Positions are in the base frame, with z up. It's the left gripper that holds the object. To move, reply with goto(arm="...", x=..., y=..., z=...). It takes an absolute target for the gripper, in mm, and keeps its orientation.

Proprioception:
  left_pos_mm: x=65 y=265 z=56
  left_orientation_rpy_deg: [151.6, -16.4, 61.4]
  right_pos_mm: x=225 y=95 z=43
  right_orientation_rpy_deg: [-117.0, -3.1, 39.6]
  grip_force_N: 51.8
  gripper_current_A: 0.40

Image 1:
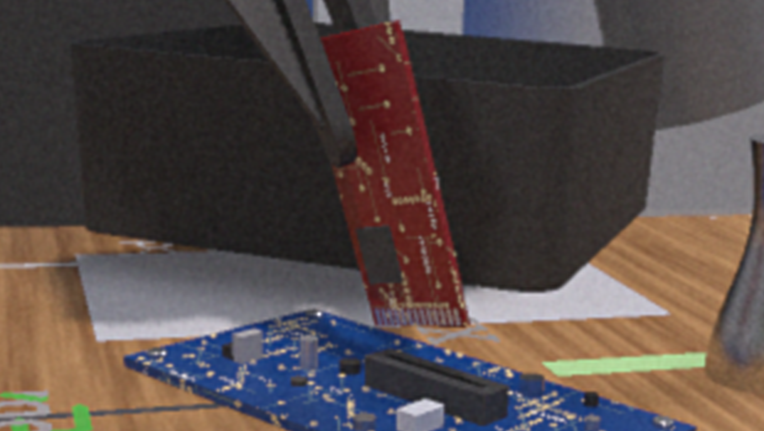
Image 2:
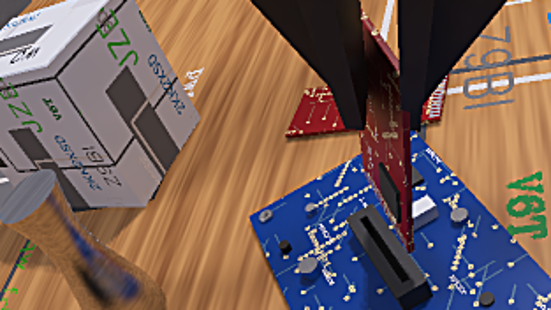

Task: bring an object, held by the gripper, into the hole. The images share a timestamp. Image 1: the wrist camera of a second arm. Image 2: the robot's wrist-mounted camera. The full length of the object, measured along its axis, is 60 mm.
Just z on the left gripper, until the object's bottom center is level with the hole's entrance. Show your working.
Now at x=65 y=265 z=56
Move by x=0 y=0 z=-11
x: 65 + 0 = 65
y: 265 + 0 = 265
z: 56 - 11 = 45
Answer: goto(arm="left", x=65, y=265, z=45)
